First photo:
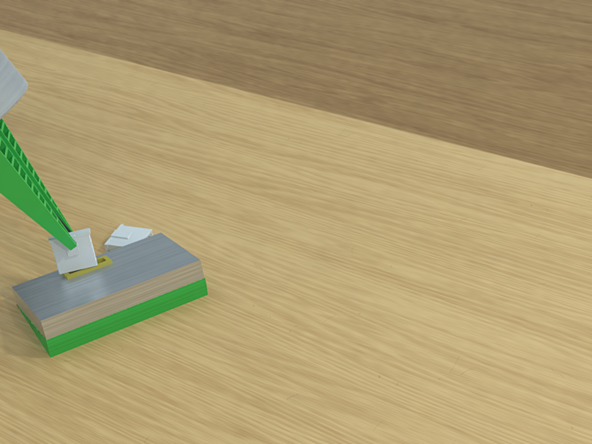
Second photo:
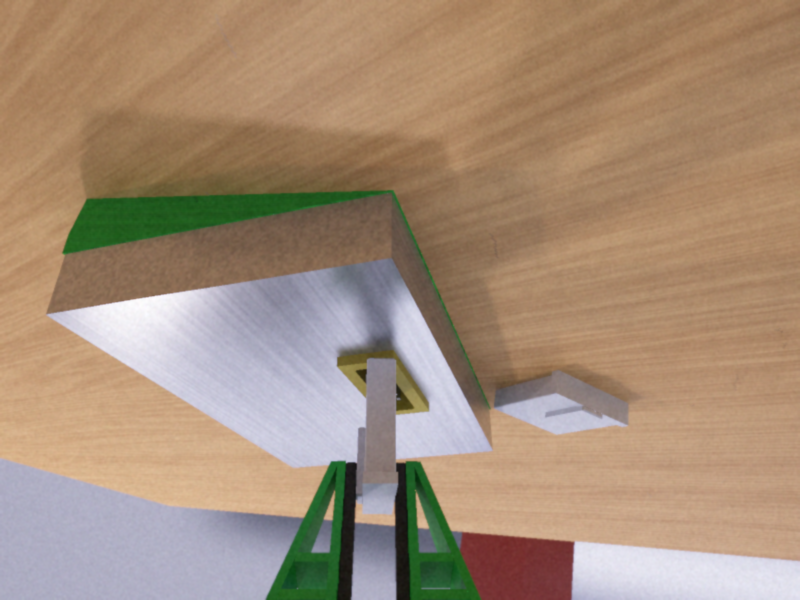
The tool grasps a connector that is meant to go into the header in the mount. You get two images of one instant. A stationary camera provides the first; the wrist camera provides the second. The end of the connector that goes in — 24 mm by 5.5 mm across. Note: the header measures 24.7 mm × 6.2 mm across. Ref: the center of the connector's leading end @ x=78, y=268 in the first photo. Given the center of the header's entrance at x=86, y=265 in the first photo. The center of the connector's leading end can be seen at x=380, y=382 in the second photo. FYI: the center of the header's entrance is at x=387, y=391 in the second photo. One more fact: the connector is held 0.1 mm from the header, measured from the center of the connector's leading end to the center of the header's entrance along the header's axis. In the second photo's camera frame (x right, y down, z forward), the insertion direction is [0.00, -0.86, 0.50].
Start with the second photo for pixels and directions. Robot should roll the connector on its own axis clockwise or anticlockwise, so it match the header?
anticlockwise

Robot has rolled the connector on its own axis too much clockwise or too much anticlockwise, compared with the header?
clockwise

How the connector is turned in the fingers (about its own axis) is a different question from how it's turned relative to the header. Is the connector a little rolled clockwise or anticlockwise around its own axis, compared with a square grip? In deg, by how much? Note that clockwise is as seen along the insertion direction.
Clockwise, 1 degree

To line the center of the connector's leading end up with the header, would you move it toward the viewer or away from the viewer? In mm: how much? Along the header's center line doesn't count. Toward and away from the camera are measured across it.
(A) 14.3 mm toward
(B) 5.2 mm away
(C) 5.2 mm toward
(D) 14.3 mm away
B

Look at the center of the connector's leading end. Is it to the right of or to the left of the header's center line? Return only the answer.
Left

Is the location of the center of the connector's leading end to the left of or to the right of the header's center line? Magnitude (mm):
Left, 1.5 mm
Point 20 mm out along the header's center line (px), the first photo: x=78, y=237
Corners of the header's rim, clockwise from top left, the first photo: x=66, y=271, x=103, y=257, x=106, y=260, x=69, y=274
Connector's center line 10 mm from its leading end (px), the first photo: x=74, y=254
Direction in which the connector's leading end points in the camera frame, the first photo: [0.16, 0.91, 0.39]
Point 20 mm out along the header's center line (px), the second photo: x=386, y=485
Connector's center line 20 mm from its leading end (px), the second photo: x=378, y=480
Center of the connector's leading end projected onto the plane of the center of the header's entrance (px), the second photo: x=380, y=381
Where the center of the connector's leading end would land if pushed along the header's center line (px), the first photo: x=78, y=268

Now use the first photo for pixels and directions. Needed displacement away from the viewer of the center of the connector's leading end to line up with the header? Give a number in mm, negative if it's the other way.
1.1

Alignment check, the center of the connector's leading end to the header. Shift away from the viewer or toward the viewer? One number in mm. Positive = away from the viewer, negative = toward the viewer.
1.1
